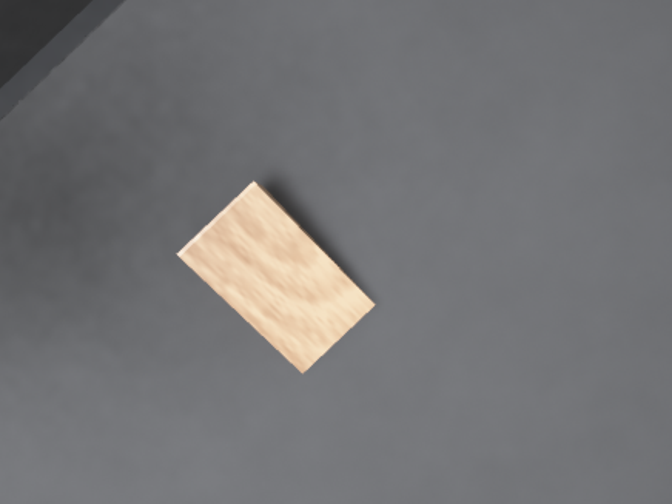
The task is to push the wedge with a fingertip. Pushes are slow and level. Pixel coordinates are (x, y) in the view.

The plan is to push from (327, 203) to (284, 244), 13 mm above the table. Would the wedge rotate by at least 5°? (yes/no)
no
